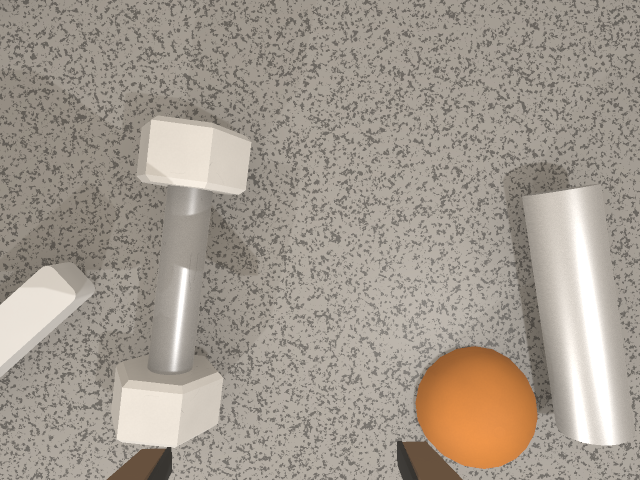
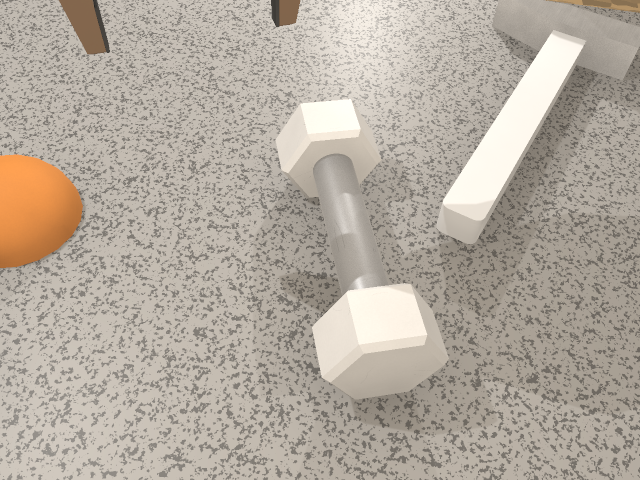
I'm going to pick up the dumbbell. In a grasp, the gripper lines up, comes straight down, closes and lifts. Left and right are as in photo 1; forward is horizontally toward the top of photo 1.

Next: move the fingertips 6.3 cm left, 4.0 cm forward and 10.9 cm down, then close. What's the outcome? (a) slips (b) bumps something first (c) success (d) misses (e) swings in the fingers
c

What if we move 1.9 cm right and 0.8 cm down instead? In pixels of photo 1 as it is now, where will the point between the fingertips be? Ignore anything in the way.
(344, 440)

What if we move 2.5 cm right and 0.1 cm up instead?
(367, 456)
